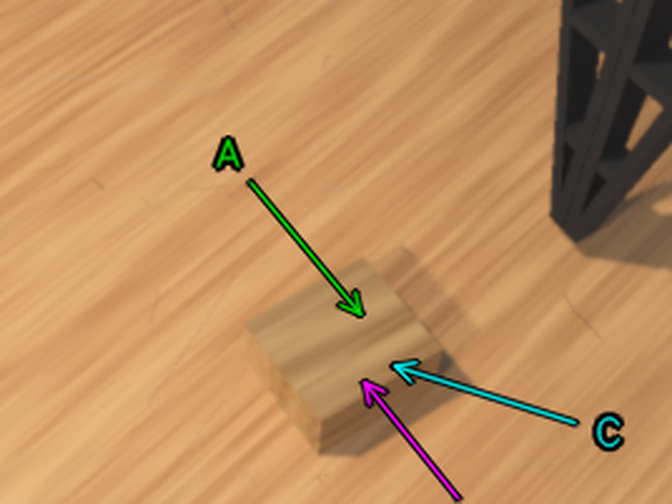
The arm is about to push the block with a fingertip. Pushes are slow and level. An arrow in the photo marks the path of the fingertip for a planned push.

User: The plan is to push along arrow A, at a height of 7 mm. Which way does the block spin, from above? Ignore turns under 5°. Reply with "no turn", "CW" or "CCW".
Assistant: CW
